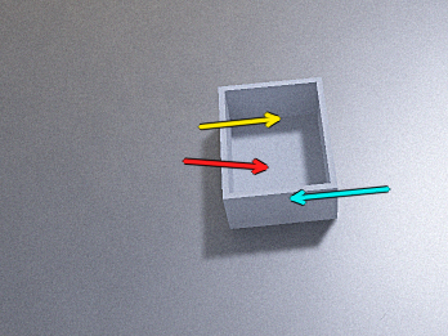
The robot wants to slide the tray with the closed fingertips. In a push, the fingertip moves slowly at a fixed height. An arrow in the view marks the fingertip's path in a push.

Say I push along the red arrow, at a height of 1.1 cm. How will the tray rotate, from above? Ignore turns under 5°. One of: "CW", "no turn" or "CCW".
CCW

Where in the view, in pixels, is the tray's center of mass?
(277, 155)

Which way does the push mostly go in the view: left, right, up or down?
right
